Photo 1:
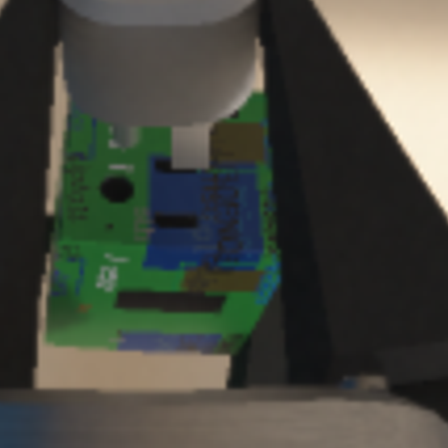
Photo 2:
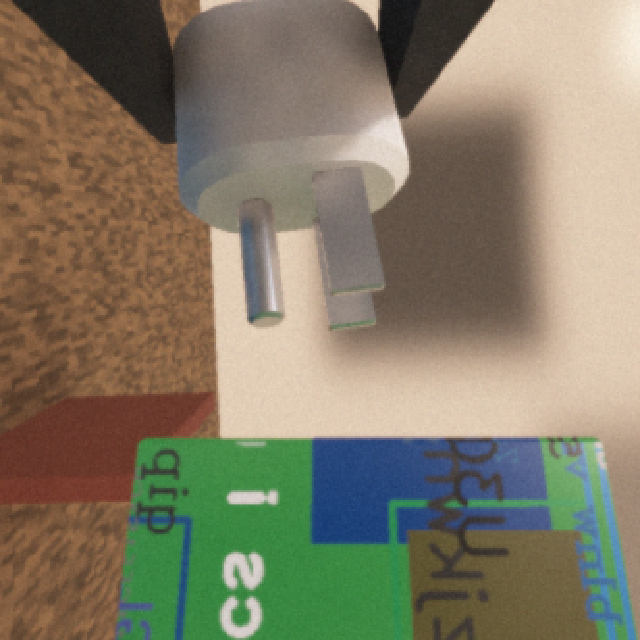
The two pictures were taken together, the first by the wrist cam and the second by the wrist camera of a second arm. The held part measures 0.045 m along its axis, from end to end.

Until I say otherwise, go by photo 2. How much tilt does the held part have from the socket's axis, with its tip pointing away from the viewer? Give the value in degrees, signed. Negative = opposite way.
-2

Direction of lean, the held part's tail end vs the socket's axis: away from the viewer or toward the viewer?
Away

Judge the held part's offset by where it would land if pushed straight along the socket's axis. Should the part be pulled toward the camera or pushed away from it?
pulled

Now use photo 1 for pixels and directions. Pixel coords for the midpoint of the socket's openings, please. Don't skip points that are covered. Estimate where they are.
x=148, y=191

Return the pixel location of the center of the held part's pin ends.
x=159, y=139

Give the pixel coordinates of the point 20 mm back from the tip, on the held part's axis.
x=159, y=69

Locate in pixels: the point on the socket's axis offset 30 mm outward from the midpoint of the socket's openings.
x=171, y=102

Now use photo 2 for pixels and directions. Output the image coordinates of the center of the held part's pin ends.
x=314, y=316

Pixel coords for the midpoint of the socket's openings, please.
x=313, y=452

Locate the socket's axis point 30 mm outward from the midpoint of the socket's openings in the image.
x=315, y=209

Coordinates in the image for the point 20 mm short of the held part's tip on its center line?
x=294, y=179

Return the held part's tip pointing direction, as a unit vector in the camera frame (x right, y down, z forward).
[0.14, 0.87, -0.47]

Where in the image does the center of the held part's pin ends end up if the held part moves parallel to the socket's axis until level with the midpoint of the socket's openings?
x=313, y=453

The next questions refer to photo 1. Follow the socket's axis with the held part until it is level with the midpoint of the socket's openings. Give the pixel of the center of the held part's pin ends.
x=148, y=183

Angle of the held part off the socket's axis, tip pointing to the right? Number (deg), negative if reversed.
8

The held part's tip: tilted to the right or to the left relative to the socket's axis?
Right
